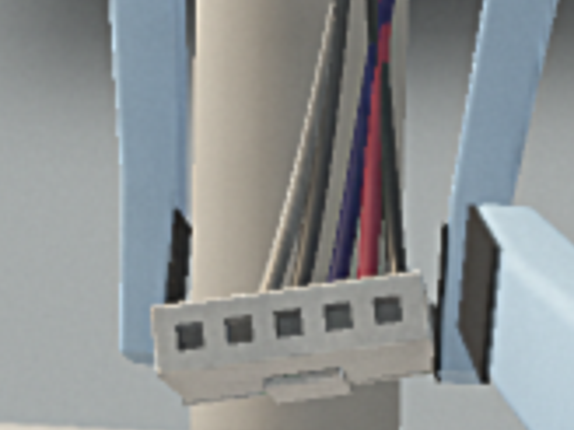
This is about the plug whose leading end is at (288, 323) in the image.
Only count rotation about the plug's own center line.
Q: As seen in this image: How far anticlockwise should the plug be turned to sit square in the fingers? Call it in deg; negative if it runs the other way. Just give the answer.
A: -11.1

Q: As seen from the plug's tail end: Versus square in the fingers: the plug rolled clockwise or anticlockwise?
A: clockwise

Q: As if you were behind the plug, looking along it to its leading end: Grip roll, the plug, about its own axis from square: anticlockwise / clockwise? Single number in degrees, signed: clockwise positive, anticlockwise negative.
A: 11.1
